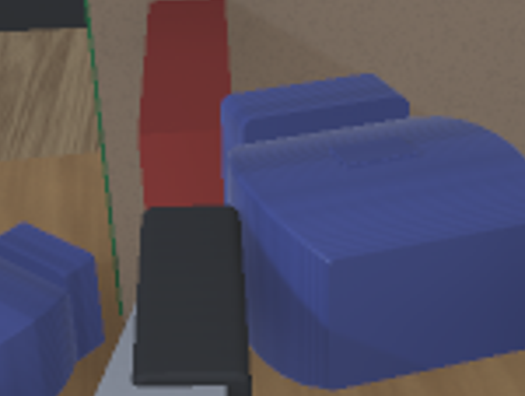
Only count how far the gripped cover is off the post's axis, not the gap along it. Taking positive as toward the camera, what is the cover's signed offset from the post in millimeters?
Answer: +3.2 mm
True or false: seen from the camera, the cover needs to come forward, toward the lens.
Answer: False
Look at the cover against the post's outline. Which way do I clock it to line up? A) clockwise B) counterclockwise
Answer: B
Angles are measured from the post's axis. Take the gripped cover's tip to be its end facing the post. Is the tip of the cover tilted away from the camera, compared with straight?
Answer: Yes
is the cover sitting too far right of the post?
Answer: yes
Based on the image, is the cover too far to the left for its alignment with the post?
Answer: No
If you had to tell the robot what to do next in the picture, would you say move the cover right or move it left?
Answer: I'd say move it left.
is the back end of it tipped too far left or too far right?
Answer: right
